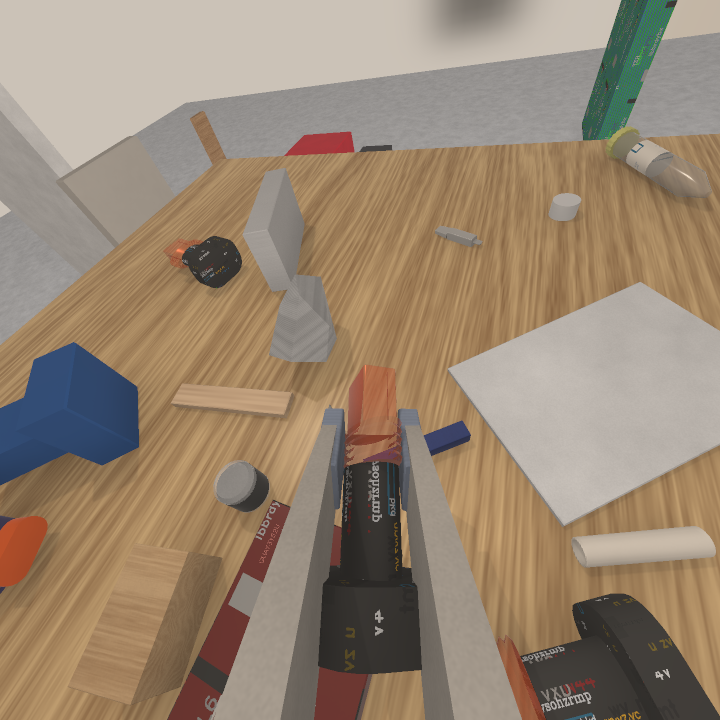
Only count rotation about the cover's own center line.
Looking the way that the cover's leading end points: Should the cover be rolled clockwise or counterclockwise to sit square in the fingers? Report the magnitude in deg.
counterclockwise, 17 degrees
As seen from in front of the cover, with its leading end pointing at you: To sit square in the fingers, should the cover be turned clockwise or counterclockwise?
clockwise
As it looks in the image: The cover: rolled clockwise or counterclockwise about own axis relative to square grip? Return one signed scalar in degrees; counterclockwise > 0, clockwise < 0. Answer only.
-17
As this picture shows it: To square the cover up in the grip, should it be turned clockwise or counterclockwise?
counterclockwise
